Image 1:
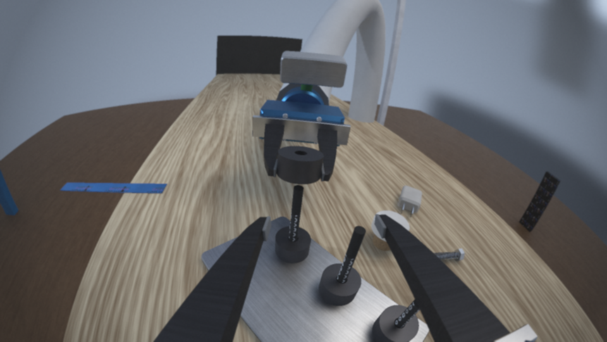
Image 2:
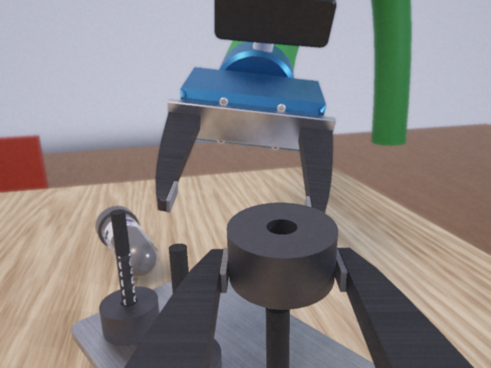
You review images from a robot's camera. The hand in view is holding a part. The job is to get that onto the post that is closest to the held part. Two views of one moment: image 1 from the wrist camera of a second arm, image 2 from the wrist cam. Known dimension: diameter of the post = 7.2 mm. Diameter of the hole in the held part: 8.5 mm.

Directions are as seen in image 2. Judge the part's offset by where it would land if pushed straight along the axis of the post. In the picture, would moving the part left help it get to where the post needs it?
Yes
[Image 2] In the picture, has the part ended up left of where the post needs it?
No
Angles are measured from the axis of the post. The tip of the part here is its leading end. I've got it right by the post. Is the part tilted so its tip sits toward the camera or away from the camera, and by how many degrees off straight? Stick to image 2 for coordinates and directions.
Tip away from the camera, 6°
